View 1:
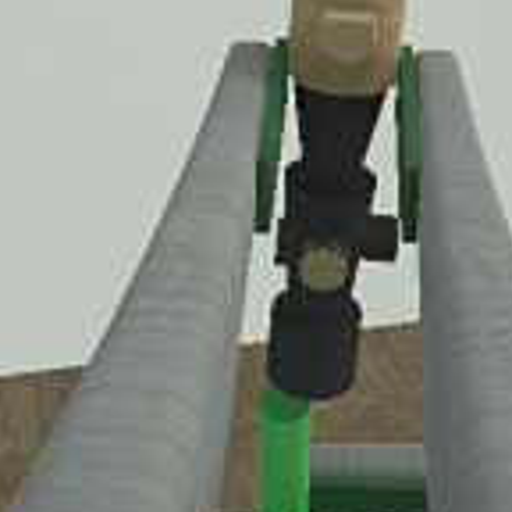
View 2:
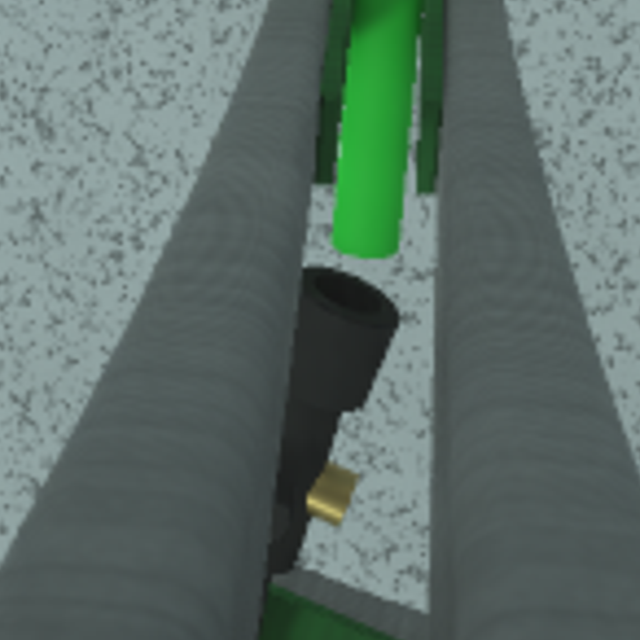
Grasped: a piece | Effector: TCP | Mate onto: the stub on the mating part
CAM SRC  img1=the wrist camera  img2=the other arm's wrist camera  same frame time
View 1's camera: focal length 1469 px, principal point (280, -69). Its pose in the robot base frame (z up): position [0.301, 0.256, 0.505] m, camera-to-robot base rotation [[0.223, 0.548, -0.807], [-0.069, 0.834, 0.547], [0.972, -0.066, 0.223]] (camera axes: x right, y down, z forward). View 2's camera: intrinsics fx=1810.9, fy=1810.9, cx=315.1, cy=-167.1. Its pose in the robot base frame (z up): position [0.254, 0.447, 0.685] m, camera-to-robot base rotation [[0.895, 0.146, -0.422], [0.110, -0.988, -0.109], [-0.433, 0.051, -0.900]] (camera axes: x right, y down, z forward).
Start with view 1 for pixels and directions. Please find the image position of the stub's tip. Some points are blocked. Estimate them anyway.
(284, 400)

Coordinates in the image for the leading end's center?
(310, 375)

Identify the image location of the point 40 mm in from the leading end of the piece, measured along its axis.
(343, 48)

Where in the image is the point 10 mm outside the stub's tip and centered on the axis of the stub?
(285, 341)

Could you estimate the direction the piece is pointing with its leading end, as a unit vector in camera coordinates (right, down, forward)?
[-0.08, 0.95, 0.30]

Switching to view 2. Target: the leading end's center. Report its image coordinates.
(348, 294)

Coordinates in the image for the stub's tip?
(365, 245)

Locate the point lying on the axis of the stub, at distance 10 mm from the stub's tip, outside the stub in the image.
(355, 350)

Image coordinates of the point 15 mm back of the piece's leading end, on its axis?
(286, 441)

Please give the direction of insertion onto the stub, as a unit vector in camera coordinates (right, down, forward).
[0.08, -0.98, -0.16]

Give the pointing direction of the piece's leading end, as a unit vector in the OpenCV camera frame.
[0.37, -0.92, -0.15]

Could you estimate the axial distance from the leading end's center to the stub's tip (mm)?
4 mm

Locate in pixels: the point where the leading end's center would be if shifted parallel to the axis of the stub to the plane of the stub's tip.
(351, 255)

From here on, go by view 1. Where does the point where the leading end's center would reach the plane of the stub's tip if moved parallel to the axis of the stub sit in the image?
(309, 395)

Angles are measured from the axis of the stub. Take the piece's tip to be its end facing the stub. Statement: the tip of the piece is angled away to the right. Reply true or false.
false

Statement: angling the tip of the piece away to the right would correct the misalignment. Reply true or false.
true

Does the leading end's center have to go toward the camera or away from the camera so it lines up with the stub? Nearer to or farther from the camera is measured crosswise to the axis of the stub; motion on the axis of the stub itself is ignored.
Toward

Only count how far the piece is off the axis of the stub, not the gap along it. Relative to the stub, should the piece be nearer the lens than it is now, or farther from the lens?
Nearer

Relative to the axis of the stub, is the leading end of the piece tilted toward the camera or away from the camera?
Toward
